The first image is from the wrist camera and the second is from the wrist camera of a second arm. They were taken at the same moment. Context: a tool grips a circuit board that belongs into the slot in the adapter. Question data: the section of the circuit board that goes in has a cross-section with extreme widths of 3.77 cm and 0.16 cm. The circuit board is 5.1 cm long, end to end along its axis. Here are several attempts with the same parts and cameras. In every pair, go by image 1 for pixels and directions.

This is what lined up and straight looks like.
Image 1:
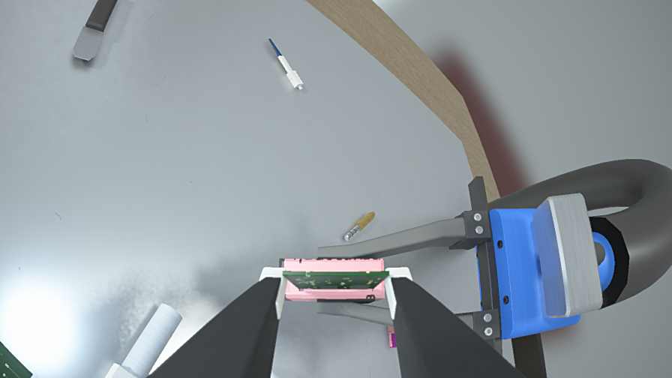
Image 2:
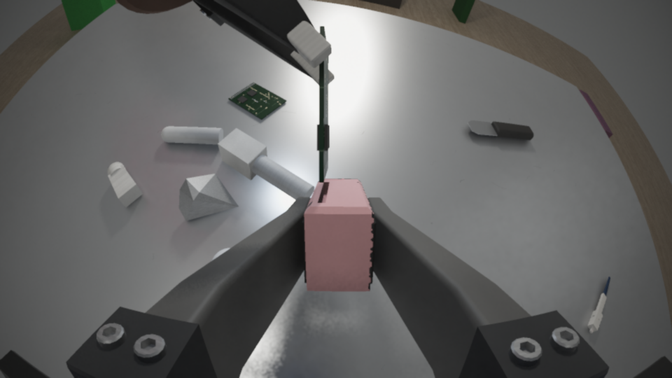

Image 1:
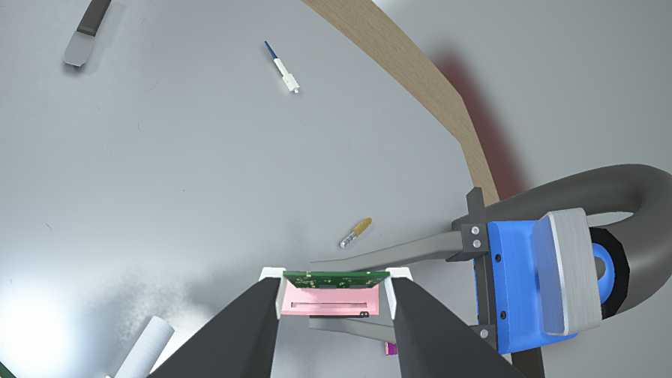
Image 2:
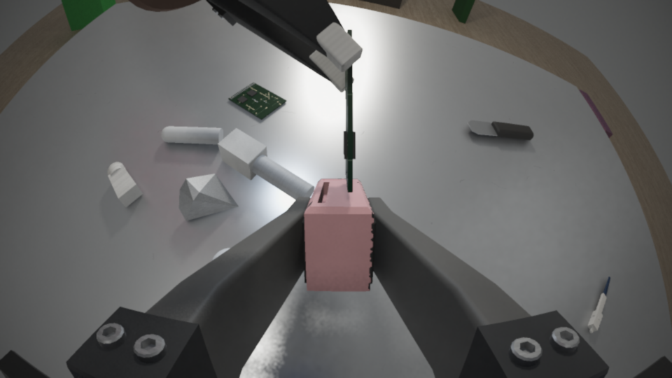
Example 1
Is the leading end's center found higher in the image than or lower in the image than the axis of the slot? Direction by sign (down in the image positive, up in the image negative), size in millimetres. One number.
-9.2
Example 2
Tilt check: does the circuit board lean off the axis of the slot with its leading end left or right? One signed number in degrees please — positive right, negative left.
-1
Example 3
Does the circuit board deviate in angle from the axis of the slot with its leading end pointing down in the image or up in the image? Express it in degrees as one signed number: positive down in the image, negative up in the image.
0
